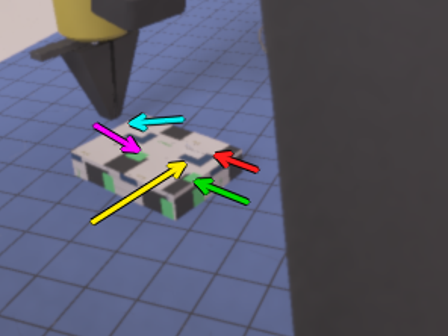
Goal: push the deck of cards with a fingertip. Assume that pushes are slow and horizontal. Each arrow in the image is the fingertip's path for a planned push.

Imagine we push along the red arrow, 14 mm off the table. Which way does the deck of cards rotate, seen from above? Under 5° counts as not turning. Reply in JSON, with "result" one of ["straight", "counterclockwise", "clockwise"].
{"result": "counterclockwise"}
